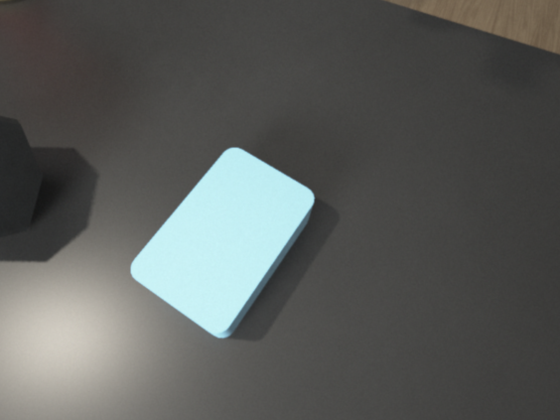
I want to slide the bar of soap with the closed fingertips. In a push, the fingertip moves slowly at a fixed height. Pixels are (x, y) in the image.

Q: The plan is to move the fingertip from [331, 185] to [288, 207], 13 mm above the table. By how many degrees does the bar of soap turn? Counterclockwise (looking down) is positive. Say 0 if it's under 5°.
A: 0

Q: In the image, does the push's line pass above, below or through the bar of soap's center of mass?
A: Through it

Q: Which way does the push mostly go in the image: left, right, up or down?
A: left
